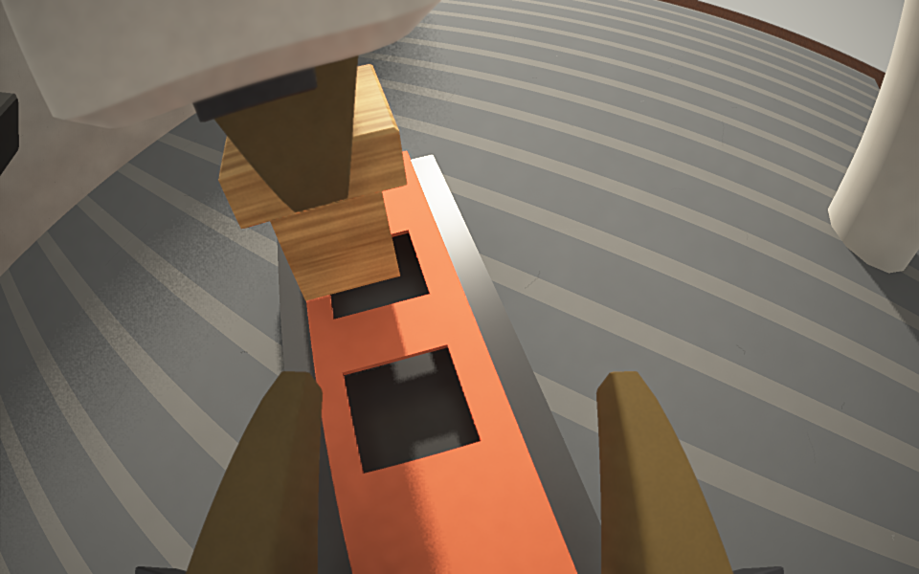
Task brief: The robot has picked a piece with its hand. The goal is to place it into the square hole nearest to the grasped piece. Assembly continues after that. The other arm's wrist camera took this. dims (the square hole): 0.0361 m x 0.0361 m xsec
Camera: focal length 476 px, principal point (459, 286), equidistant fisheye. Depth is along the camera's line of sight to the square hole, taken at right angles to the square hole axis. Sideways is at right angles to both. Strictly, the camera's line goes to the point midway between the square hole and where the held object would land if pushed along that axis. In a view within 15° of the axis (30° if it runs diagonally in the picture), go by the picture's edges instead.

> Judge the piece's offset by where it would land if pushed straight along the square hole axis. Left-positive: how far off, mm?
7.8 mm

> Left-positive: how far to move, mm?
-7.8 mm

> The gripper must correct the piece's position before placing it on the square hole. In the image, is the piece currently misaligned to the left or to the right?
To the left

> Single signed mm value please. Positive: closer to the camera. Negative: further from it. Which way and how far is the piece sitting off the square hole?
2.1

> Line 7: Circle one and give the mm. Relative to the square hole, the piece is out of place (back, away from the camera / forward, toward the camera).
Forward, toward the camera, 2.1 mm
